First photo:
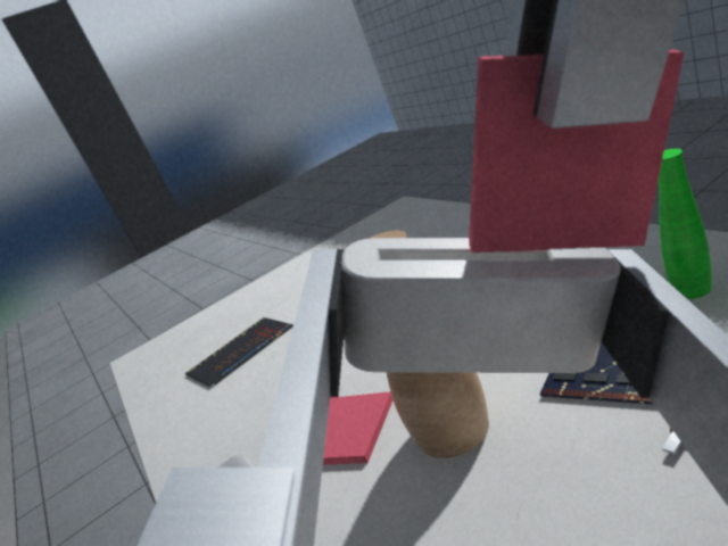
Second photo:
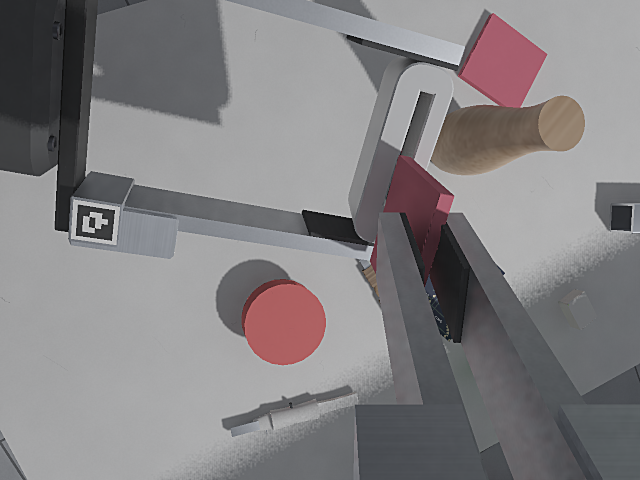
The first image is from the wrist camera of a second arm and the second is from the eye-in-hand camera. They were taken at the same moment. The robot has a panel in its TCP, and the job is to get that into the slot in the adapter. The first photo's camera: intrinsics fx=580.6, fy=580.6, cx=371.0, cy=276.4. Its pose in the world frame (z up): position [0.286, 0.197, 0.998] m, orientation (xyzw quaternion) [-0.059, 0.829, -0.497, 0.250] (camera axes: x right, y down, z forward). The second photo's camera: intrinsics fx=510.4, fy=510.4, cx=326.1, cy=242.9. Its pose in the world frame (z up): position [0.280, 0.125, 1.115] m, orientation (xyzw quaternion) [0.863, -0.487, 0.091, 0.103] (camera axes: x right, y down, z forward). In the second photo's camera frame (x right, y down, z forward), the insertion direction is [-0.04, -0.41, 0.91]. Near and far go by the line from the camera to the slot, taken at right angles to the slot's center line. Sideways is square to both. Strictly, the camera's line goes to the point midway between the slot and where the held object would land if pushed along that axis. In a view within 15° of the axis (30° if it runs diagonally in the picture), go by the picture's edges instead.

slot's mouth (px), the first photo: (464, 254)
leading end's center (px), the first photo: (555, 246)
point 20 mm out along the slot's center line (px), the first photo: (471, 181)
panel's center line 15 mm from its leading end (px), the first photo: (562, 189)
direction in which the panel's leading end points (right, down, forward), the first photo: [0.03, 0.89, 0.46]
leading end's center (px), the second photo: (389, 210)
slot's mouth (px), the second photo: (407, 152)
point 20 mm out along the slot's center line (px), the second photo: (419, 167)
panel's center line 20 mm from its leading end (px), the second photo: (403, 230)
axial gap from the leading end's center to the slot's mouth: 2.9 mm
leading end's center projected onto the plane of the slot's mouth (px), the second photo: (388, 208)
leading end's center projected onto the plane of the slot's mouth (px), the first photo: (553, 255)

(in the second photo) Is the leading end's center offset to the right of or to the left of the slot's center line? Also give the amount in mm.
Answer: 16.7 mm left

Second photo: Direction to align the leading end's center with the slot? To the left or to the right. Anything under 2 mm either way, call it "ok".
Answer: right

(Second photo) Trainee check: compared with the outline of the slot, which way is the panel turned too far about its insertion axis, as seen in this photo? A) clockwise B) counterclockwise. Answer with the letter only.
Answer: B

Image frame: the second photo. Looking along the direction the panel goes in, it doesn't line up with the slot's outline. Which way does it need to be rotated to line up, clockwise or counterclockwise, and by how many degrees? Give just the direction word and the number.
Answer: clockwise 2

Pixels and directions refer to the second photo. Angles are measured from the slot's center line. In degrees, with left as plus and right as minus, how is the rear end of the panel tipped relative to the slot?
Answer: -5°

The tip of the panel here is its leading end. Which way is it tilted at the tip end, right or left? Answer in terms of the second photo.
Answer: left

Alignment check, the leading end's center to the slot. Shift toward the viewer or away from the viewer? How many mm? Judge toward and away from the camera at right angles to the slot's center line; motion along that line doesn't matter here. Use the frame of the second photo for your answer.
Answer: 15.6 mm toward

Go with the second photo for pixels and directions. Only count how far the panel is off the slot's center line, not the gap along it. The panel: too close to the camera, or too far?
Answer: Too far

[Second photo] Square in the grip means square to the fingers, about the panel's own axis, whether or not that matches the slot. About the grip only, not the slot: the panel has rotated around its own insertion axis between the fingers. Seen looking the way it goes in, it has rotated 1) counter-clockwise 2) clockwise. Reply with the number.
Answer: 2

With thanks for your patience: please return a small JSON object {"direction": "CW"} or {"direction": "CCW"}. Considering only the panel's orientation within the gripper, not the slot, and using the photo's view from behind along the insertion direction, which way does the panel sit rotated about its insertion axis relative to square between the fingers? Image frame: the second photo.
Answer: {"direction": "CW"}
